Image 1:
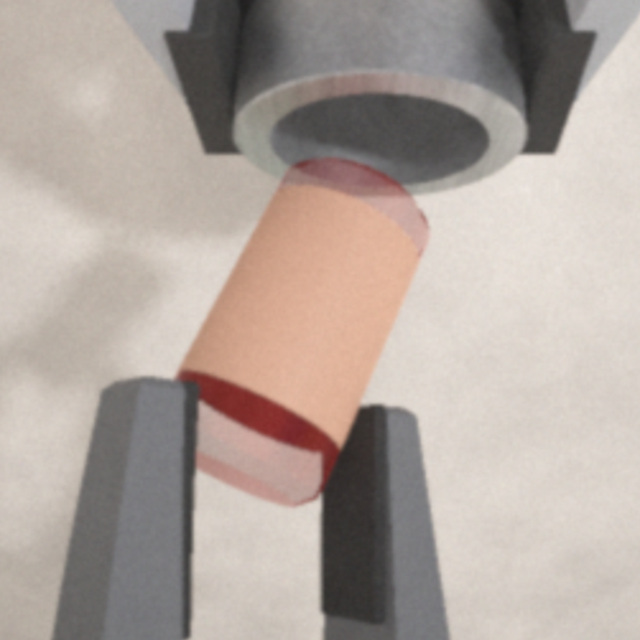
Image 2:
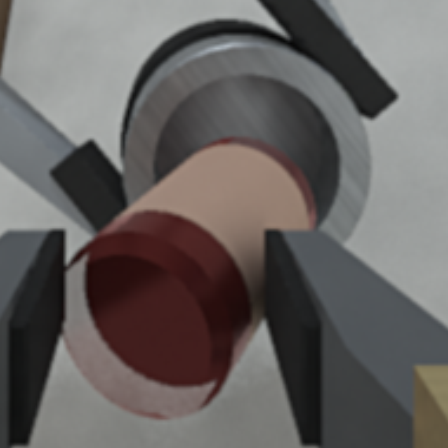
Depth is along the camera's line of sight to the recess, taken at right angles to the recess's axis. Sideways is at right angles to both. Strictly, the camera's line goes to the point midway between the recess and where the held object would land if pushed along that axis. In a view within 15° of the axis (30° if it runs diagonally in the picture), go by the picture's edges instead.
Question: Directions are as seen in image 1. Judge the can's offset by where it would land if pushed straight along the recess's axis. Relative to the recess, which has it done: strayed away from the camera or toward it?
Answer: away
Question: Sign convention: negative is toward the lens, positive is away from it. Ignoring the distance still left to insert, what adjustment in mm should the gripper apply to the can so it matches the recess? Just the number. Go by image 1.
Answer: -3
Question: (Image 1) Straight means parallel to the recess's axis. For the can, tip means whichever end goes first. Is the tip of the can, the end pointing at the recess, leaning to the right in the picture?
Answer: Yes
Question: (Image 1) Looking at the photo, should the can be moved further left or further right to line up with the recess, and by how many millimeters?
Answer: Further right, 3 mm
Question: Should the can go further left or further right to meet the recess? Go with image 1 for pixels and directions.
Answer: right
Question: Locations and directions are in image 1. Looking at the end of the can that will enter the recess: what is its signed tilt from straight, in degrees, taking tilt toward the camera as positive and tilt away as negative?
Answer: -11°
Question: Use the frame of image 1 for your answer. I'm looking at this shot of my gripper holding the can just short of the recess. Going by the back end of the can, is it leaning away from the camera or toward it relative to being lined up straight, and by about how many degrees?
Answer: Toward the camera, 11°
